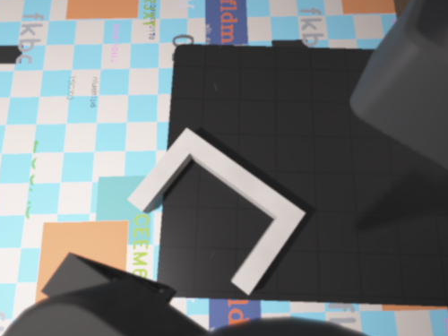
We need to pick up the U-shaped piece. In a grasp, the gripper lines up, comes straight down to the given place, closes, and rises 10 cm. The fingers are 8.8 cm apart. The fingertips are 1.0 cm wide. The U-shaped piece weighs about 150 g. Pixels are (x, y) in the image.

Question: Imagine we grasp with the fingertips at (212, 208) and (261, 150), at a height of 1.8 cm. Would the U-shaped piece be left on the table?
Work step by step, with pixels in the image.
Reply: Way in: clear.
The fingers overlap it by 0.4 cm from their tips.
Width at the pads: 2.2 cm
Once gripped, the pads press on it head-on.
Weight: about 150 g
Center of mass: (224, 196), 2.7 cm horizontally from the middle of where it's gripped
The pads can hold that.
Answer: No
